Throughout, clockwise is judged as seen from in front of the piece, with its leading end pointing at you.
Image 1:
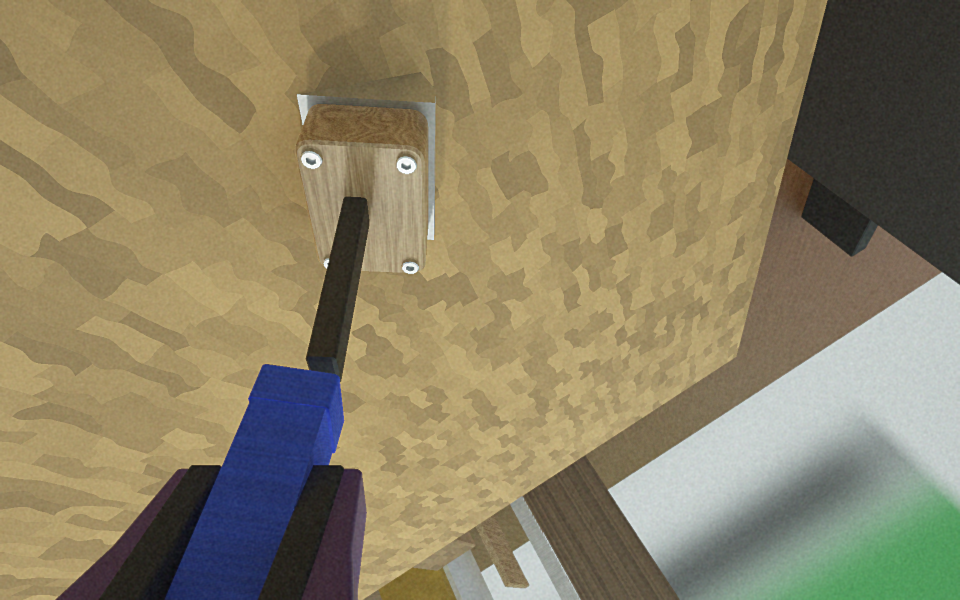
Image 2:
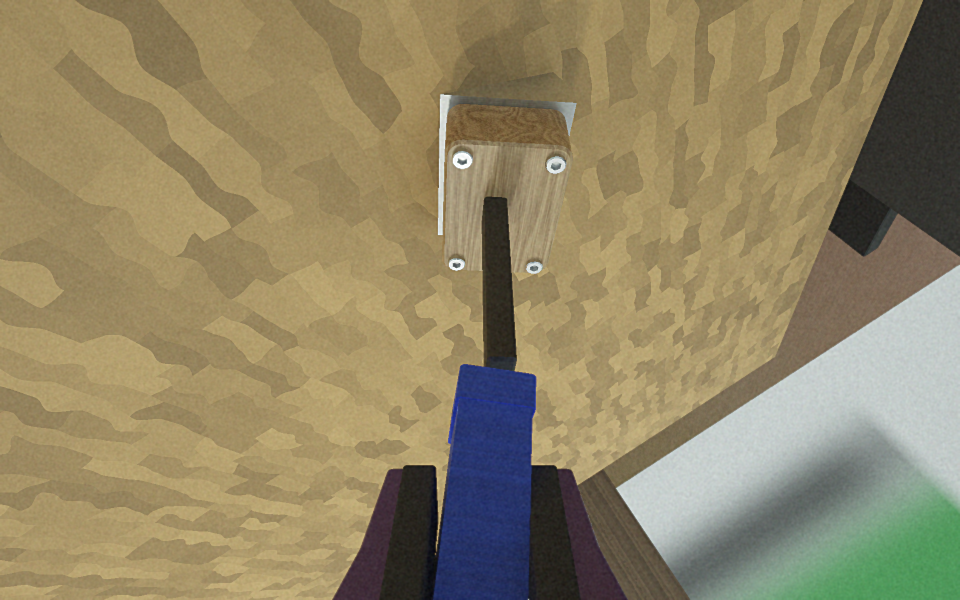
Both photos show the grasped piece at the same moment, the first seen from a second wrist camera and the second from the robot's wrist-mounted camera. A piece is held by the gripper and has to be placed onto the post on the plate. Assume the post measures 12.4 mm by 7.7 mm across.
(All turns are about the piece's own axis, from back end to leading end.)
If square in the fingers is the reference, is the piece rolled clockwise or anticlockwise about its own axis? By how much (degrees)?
anticlockwise, 7 degrees
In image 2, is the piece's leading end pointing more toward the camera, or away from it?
away
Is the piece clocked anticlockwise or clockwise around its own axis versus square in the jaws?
anticlockwise
